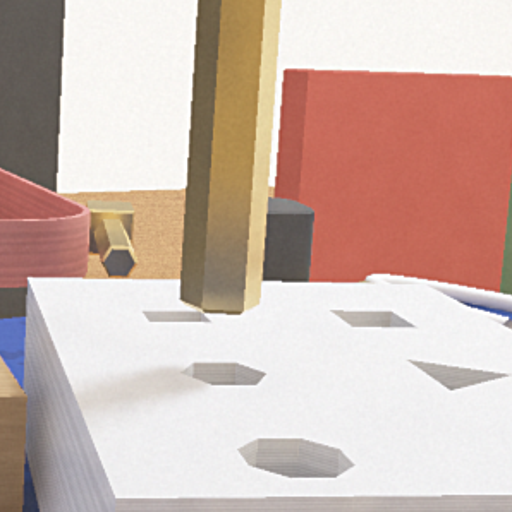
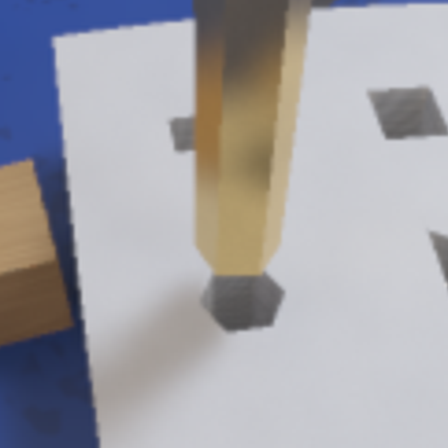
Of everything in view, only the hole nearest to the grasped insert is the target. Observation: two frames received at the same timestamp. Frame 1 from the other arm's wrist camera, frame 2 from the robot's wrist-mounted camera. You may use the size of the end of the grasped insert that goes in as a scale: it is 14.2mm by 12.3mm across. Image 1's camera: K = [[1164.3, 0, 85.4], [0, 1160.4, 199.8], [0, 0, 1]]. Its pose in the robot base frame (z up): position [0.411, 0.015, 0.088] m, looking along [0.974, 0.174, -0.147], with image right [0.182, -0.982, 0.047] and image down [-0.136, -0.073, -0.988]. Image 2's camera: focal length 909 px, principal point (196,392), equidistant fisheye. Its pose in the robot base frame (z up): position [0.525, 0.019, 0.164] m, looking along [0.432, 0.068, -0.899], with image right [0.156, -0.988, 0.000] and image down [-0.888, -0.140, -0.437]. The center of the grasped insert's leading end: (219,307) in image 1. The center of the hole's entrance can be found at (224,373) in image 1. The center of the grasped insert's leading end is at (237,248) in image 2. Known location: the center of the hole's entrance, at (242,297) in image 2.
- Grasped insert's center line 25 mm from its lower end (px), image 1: (228,166)
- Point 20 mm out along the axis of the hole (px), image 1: (231,261)
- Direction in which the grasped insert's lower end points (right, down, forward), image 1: [-0.05, 0.99, 0.15]
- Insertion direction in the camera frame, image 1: [-0.05, 0.99, 0.15]
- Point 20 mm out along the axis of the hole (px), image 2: (248,230)
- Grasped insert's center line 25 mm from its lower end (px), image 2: (243,150)
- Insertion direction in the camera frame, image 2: [0.00, 0.44, 0.90]
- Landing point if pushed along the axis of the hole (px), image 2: (234,284)
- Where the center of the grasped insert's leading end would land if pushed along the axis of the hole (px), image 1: (215,368)

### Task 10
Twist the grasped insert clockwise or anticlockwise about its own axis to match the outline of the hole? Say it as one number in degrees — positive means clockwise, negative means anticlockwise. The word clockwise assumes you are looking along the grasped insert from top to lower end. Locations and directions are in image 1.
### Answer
-9.3

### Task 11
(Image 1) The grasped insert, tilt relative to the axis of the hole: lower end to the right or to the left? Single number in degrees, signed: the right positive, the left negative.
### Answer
0.0

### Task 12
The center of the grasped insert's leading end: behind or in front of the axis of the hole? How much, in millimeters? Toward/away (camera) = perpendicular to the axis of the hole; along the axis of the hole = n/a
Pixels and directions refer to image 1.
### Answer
2.5 mm behind
